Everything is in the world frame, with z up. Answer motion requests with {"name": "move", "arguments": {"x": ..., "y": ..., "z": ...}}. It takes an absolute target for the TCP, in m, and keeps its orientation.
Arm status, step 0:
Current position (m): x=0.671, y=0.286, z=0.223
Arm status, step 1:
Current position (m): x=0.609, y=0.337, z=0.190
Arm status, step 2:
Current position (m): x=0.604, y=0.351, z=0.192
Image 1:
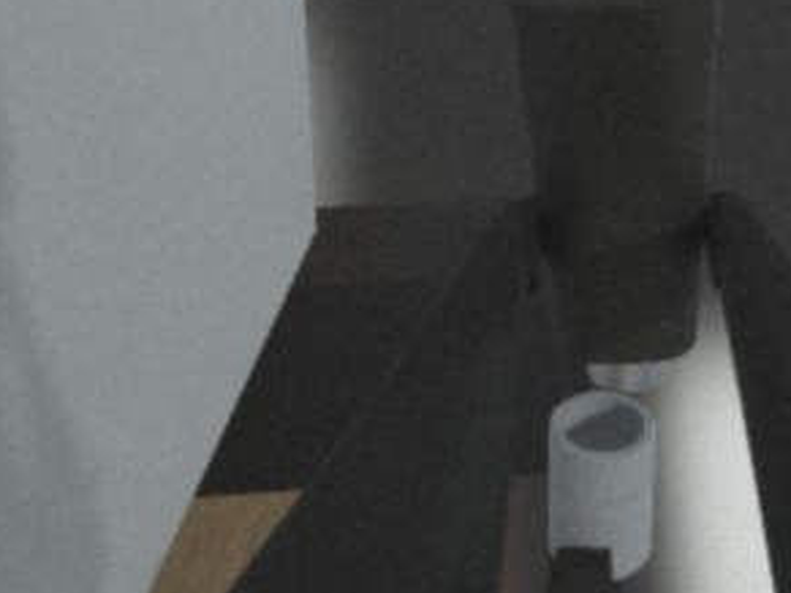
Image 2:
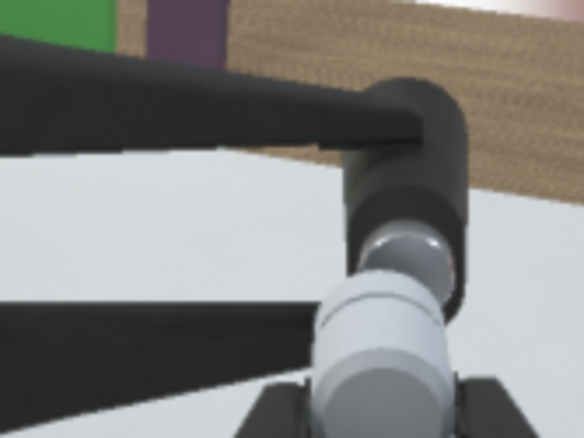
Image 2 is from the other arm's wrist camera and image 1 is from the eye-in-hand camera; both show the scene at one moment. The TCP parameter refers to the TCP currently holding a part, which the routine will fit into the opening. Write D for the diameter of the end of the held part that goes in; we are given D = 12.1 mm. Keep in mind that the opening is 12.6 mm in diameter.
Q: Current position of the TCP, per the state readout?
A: x=0.604, y=0.351, z=0.192
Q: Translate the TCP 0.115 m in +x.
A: {"name": "move", "arguments": {"x": 0.719, "y": 0.351, "z": 0.192}}
